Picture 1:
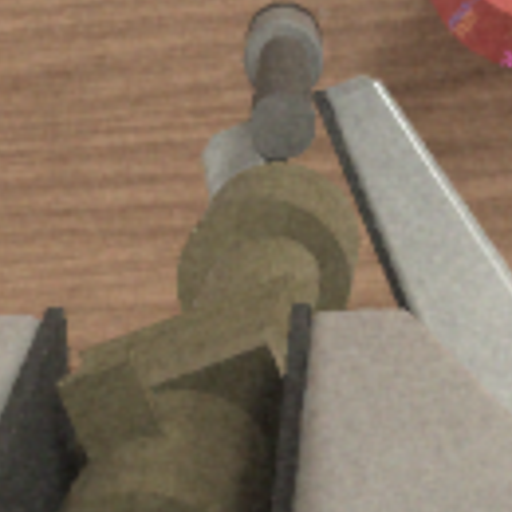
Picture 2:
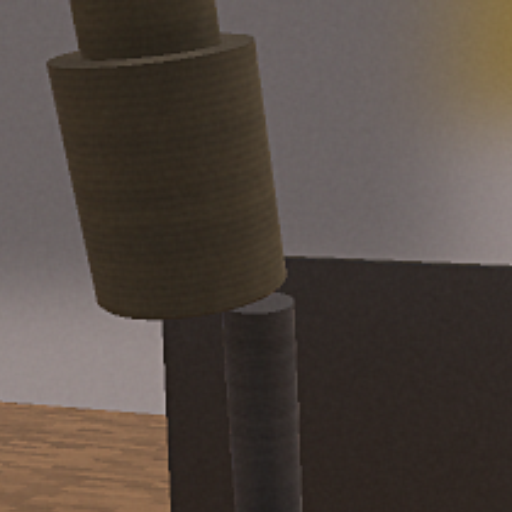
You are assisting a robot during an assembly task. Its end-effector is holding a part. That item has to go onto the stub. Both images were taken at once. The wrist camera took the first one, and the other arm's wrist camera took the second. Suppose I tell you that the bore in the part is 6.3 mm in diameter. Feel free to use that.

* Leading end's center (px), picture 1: x=280, y=239
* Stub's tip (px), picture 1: x=282, y=126
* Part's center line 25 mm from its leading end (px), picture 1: x=252, y=312
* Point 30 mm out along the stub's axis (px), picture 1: x=281, y=177
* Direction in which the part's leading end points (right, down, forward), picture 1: [0.03, -0.27, 0.96]
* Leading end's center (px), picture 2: x=192, y=289
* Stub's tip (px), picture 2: x=257, y=302
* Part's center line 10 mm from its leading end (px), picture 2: x=167, y=145
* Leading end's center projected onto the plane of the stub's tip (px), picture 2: x=196, y=337
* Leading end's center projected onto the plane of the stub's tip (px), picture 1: x=280, y=232
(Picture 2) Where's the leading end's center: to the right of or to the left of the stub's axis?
Left
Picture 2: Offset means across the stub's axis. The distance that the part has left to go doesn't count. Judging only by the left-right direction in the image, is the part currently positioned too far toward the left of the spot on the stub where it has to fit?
Yes
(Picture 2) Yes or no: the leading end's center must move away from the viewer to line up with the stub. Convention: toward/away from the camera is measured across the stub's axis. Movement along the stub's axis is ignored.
Yes
